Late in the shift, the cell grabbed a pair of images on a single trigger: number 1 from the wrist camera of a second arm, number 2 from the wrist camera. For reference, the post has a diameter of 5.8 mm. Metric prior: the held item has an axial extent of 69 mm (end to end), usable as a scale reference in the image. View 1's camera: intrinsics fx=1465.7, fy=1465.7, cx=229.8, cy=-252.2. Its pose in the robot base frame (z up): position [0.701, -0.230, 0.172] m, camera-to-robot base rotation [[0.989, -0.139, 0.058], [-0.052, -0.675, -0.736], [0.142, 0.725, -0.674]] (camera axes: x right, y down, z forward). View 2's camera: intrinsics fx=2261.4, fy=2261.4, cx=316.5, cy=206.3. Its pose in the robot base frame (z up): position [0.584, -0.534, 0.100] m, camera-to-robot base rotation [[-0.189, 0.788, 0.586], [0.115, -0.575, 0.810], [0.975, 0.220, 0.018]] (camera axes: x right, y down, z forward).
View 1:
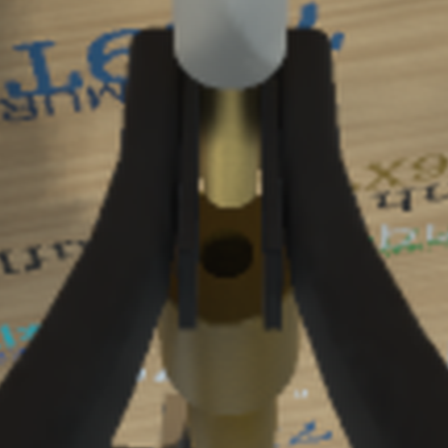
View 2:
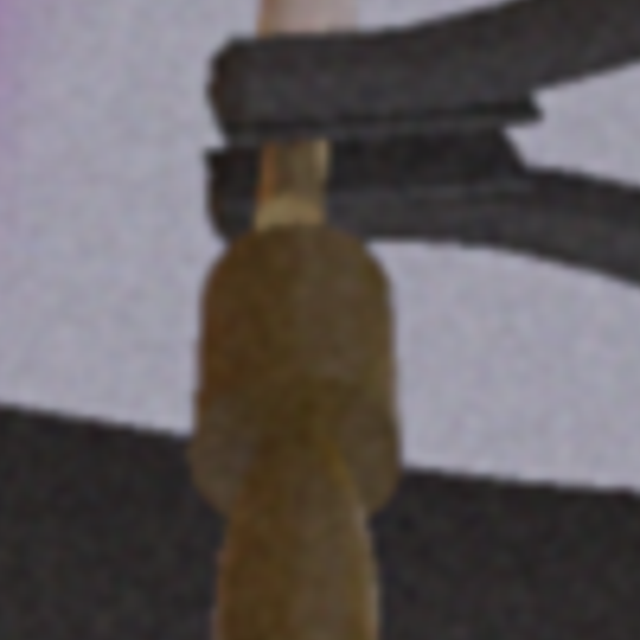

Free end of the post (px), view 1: (230, 182)
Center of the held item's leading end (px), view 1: (226, 253)
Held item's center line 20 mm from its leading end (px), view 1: (229, 344)
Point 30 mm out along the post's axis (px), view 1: (230, 316)
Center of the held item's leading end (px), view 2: (297, 301)
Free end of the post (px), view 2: (289, 223)
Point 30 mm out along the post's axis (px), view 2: (269, 433)
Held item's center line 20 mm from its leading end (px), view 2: (296, 454)
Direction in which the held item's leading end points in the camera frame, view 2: [-0.01, -0.56, 0.83]
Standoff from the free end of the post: 12 mm
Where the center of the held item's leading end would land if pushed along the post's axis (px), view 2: (303, 220)
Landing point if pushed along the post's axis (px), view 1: (226, 193)
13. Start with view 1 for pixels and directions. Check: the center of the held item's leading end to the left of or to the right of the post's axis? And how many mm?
0 mm
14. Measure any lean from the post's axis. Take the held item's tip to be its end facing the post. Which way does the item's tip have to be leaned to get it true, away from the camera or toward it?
Toward
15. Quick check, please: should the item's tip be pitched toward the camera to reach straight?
Yes
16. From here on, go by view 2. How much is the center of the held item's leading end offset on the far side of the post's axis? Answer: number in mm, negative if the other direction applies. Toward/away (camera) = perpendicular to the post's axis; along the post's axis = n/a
0
